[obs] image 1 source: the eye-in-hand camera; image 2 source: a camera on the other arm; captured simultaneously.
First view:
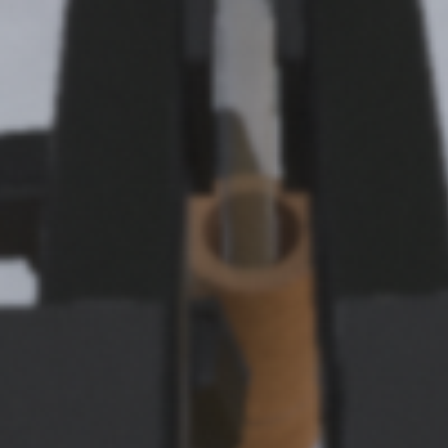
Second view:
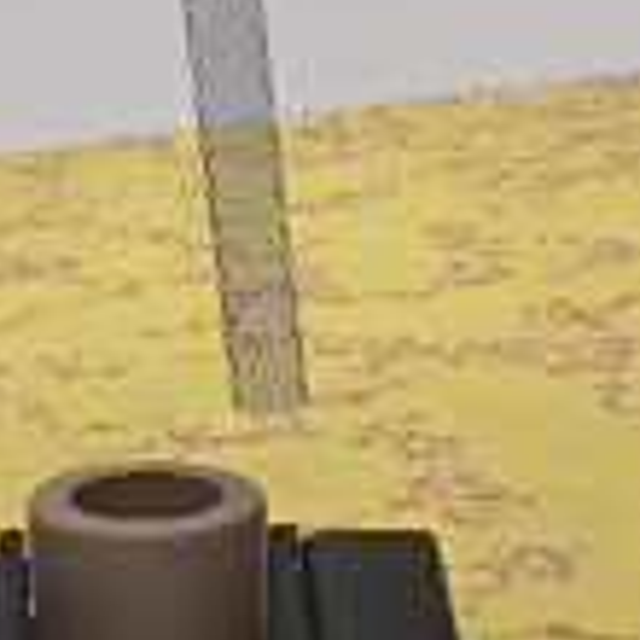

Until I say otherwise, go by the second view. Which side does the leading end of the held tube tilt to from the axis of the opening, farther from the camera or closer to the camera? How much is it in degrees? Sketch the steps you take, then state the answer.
If it were straight, the held tube would be seen about 74° from end-on
It's seen about 72° from end-on
Its back end leans 74 - 72 = 2° closer to the camera, so its leading end points farther from the camera
Final answer: Farther, 2°
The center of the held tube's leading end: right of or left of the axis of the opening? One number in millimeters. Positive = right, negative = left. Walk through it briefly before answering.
Leading end at (270, 402), opening at (146, 495)
Gap along the axis ≈ 7.7 mm
Pushed straight in, it lands at (271, 491)
Its miss has a component of 124.6 px right
Scale that way ≈ 12.1 px/mm
Offset = 124.6 / 12.1 = 10.3 mm
Final answer: 10.3
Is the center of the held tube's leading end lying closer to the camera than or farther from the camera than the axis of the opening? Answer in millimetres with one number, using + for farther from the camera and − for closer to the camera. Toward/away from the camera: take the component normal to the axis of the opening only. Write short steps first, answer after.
The second view: leading end at (270, 402), opening at (146, 495)
The first view: leading end at (249, 256), opening at (251, 229)
Let g be the gap along the axis, d the offset away from the second view's camera, and s the offset to the right in the second view
s ≈ 10.3 mm
In the second view it looks 7.4 mm out along the axis: 0.95 g + 0.32 d - 0.01 s = 7.4
In the first view it looks -0.3 mm across the axis (right is positive): 0.99 d - 0.11 s = -0.3
Solving: g = 7.6 mm, d = 0.8 mm
Final answer: 0.8
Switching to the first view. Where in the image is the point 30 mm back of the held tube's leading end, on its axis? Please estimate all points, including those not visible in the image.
(244, 70)
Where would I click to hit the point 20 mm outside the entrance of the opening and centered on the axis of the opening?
(251, 127)
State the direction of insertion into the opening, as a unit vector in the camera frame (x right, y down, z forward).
[0.01, 0.74, 0.67]
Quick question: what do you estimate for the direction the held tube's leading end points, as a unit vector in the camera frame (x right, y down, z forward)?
[0.02, 0.81, 0.58]
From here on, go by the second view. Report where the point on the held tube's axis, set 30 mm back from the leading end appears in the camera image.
(227, 41)
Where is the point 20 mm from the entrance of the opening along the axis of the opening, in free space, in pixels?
(141, 259)
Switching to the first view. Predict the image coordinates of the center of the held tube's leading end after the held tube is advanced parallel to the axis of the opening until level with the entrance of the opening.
(249, 293)
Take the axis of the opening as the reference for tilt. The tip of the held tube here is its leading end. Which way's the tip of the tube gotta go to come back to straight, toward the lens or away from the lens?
Away
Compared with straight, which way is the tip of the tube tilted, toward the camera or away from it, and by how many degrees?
Toward the camera, 6°
